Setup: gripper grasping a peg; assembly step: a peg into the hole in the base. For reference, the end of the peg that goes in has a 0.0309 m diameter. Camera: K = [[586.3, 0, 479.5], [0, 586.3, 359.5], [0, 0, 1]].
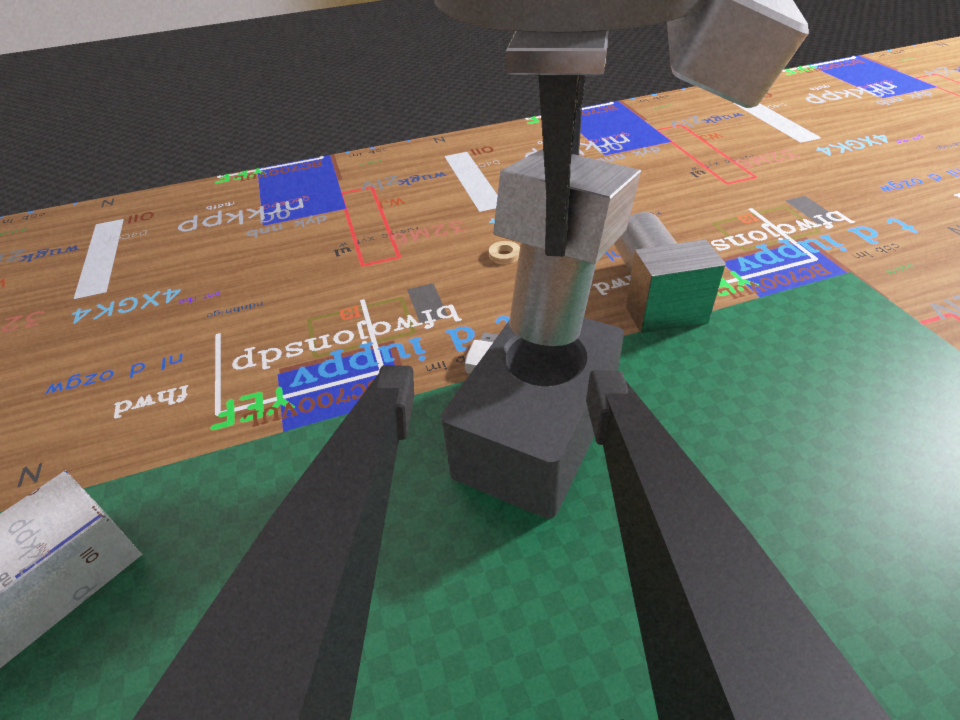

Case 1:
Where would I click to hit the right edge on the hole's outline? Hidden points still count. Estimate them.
(583, 356)
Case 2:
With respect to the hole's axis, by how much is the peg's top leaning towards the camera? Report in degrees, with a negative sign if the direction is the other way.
-11
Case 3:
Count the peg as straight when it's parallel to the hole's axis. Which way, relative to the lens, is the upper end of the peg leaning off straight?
Away from the lens
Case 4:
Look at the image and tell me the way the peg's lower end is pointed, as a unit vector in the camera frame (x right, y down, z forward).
[-0.10, 0.82, 0.57]
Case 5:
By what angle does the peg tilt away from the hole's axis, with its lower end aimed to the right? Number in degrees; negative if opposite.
-8
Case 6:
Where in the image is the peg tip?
(544, 326)
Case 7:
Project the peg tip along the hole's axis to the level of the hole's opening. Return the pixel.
(543, 353)
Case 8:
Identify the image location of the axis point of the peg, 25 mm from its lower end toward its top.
(554, 273)
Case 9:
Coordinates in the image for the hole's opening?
(544, 355)
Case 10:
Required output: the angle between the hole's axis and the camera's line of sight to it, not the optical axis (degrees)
46°
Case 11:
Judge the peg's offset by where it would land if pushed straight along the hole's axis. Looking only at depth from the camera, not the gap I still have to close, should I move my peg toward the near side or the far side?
Toward the near side.
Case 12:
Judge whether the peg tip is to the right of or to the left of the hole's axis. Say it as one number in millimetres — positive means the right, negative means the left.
-0.2
